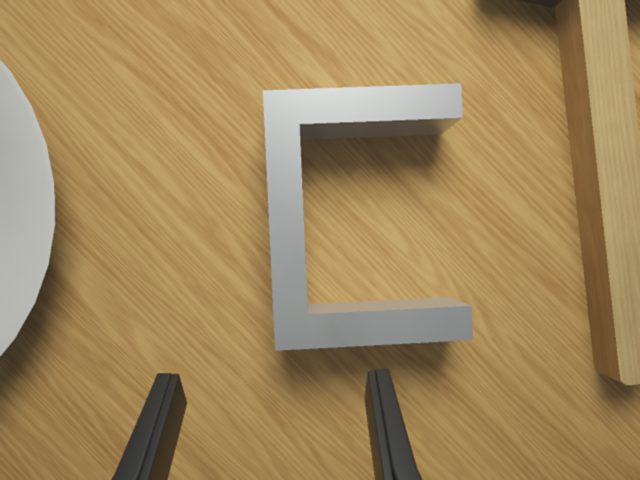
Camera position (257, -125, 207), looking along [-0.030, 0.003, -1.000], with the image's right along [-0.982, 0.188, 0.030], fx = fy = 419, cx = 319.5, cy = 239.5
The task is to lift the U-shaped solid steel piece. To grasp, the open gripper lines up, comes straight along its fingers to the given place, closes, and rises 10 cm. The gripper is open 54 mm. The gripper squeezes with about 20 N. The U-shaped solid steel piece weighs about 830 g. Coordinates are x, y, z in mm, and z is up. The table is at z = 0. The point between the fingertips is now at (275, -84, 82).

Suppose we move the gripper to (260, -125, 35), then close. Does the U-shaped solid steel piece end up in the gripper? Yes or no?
No
